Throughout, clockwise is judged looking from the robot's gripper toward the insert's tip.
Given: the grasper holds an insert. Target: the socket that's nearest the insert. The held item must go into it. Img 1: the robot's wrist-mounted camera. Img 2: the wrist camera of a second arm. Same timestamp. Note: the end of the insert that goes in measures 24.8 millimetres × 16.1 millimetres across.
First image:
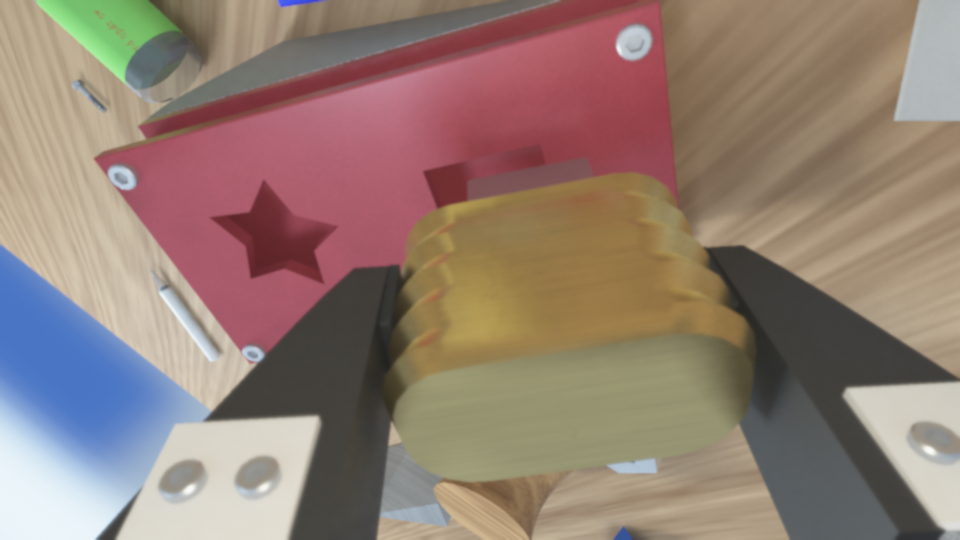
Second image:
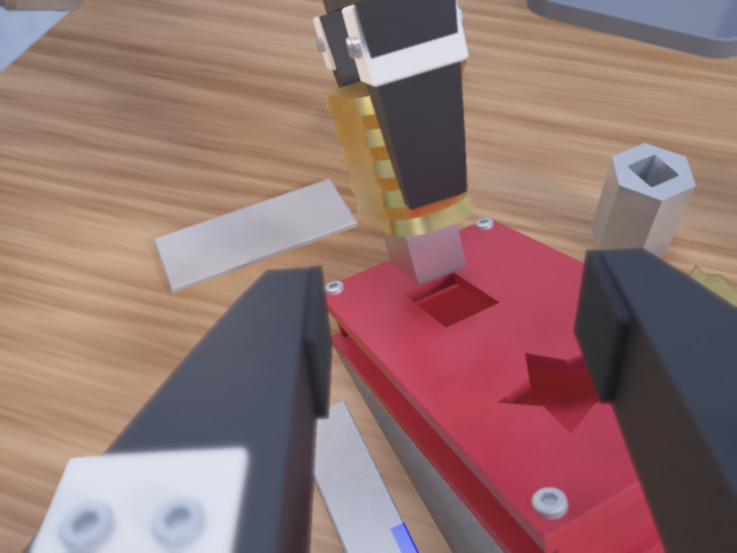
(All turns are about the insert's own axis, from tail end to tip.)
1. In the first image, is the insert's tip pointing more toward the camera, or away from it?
Away

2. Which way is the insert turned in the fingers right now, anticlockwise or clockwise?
Anticlockwise
